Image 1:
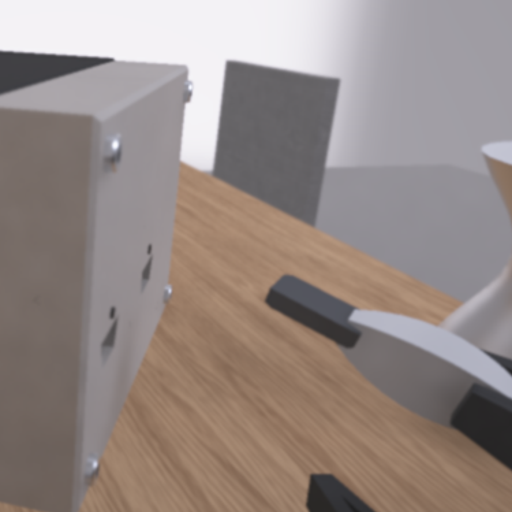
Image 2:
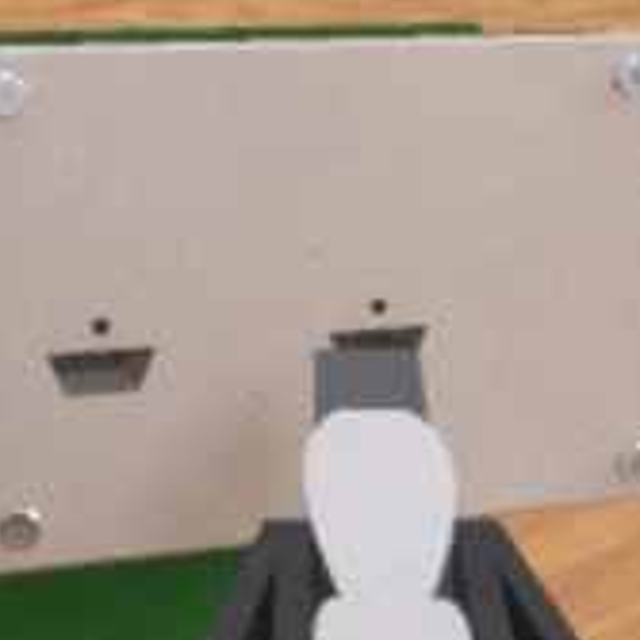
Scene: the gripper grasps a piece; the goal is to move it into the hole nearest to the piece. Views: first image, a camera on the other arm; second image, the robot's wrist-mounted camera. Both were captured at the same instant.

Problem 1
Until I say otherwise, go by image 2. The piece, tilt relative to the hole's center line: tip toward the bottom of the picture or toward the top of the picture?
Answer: Up

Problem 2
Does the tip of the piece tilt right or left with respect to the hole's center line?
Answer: Right

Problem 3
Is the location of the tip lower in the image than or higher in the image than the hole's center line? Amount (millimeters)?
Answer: Higher, 3.9 mm
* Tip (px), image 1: [273, 288]
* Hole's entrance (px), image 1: [146, 274]
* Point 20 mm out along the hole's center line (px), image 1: [246, 288]
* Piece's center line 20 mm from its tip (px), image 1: [378, 343]
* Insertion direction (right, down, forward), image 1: [-0.96, -0.14, 0.24]
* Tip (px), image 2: [365, 363]
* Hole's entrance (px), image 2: [378, 350]
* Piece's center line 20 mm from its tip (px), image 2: [373, 466]
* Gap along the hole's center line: 24.7 mm
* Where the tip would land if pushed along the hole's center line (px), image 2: [304, 322]
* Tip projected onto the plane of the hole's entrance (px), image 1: [139, 270]

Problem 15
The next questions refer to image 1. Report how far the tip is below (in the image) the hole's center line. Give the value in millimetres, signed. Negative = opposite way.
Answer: -0.6

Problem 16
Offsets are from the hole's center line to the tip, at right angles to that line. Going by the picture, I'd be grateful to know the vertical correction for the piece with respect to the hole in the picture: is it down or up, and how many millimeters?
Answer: Down, 0.6 mm

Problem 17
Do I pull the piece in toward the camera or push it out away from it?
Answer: Push it out away from the camera, 10.3 mm.

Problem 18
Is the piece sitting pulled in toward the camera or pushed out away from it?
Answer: Pulled in toward the camera, 10.3 mm.
